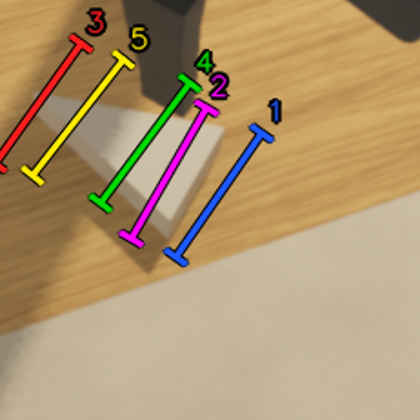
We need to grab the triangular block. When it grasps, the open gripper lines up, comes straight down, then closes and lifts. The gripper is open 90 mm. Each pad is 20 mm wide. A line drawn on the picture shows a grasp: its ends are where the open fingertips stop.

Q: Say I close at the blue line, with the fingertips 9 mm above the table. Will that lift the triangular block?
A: No.
